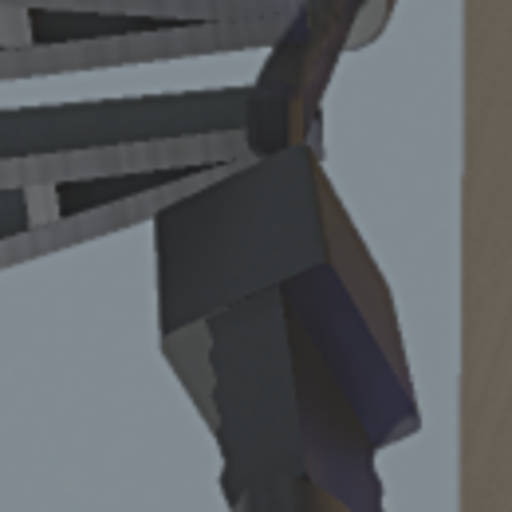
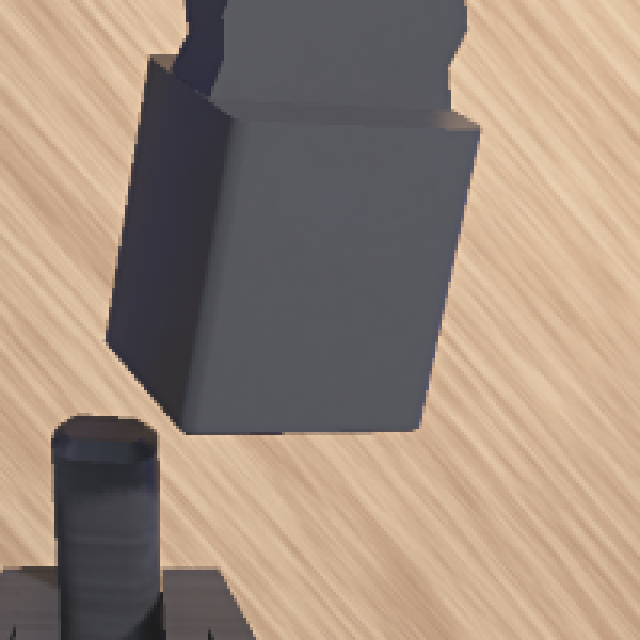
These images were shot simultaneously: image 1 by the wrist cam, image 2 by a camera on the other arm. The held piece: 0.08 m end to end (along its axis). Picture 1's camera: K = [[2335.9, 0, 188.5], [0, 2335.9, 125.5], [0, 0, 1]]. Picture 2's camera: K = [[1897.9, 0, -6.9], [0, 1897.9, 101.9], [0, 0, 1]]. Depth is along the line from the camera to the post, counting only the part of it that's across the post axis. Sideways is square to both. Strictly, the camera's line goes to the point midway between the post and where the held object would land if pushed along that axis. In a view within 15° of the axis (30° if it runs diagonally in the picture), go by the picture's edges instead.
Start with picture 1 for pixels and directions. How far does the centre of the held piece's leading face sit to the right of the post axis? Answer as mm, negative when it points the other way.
4.1
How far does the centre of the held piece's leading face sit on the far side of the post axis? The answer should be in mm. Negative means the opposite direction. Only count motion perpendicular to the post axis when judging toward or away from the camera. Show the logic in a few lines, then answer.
Picture 1: leading end at (273, 255), post at (273, 125)
Picture 2: leading end at (257, 385), post at (104, 428)
Let g be the gap along the axis, d the offset away from picture 1's camera, and s the offset to the right in picture 1
s ≈ 4.1 mm
In picture 1 it looks 9.7 mm out along the axis: 0.33 g + 0.94 d - 0.03 s = 9.7
In picture 2 it looks 2.5 mm out along the axis: 0.81 g - 0.29 d + 0.51 s = 2.5
Solving: g = 3.8 mm, d = 9.1 mm
Answer: 9.1
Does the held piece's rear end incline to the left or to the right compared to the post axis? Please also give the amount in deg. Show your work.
Leading end at (273, 255)
30 mm back along its center line: (302, 461)
If it were straight, that would be at (213, 406)
The difference has a component of 104.4 px to the right
At about 14.25 px/mm, that's 104.4 / 14.25 = 7.3 mm
Its rear end leans asin(7.3 / 30) = 14° that way, so its leading end points to the left
Answer: right, 14°
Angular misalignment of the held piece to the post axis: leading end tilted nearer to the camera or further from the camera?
nearer
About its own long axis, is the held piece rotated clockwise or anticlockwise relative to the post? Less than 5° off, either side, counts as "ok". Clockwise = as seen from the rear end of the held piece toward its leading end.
anticlockwise
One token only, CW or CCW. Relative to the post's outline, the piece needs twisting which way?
CW
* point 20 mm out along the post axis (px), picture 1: (236, 206)
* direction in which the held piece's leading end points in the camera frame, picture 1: [-0.04, -0.44, 0.90]
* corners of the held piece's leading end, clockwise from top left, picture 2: (99, 340), (322, 340), (426, 434), (181, 438)
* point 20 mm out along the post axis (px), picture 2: (97, 161)
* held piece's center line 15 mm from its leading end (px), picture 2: (296, 166)
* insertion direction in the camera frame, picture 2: [0.05, 0.90, 0.44]
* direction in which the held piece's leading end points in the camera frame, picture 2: [-0.13, 0.96, 0.27]
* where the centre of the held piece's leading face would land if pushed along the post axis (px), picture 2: (256, 433)
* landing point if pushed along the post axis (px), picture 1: (279, 239)
